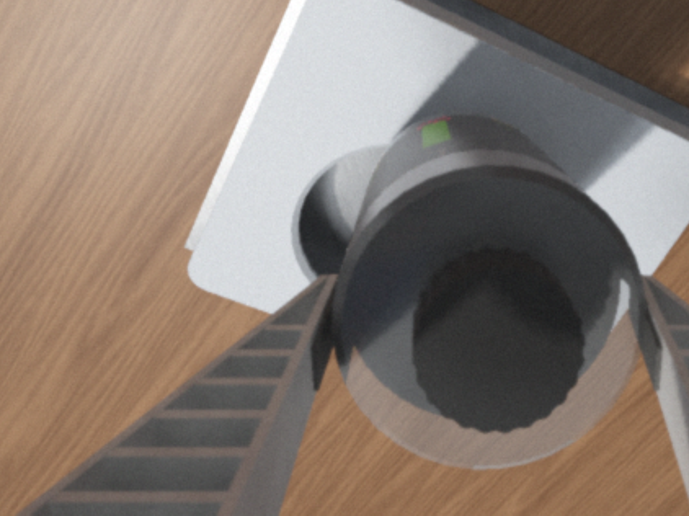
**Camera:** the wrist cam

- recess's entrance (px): [396, 237]
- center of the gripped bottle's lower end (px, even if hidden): [461, 202]
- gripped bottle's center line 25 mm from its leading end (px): [466, 221]
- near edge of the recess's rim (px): [395, 148]
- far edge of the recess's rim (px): [398, 316]
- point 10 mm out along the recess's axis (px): [395, 253]
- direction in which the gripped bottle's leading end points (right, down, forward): [-0.09, -0.12, 0.99]
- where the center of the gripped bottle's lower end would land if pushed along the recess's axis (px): [460, 189]
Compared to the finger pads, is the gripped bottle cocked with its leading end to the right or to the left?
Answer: left
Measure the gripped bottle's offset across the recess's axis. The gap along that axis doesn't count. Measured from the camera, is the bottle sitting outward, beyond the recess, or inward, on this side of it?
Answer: Inward
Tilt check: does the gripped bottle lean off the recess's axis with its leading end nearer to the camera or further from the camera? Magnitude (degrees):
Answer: 17° further
